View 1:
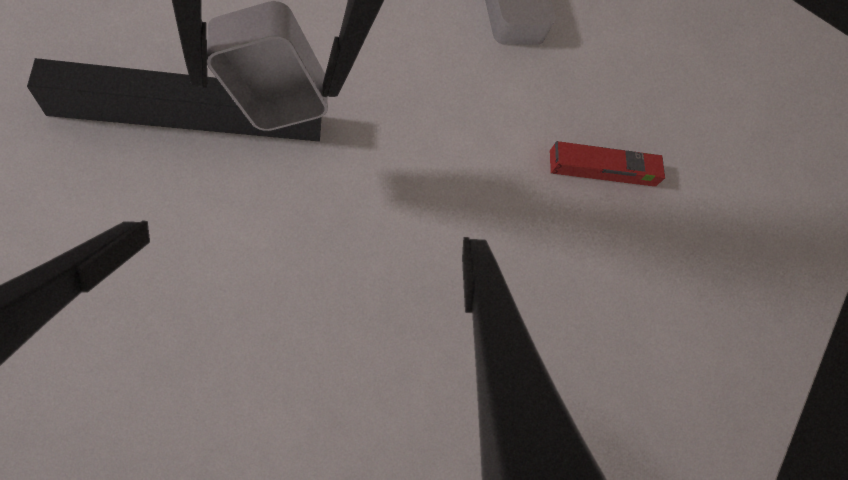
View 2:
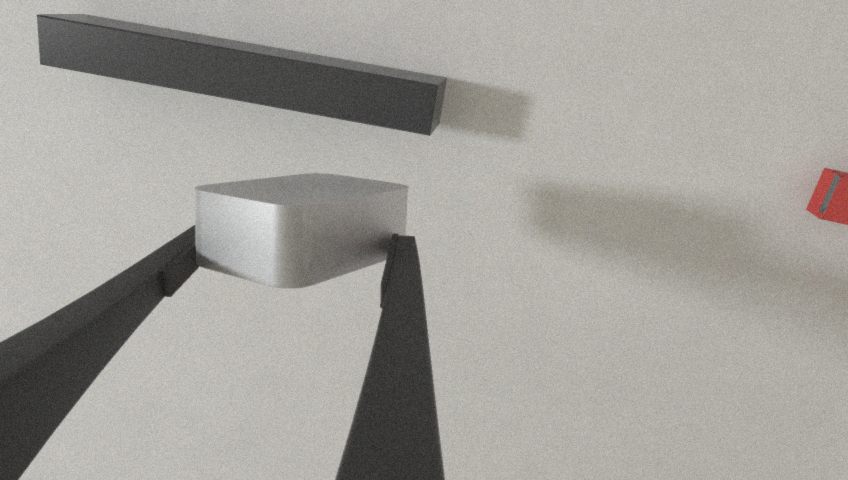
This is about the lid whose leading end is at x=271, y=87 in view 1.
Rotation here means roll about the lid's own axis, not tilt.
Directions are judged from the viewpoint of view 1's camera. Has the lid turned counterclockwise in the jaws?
Yes
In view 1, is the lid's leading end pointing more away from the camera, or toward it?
Toward
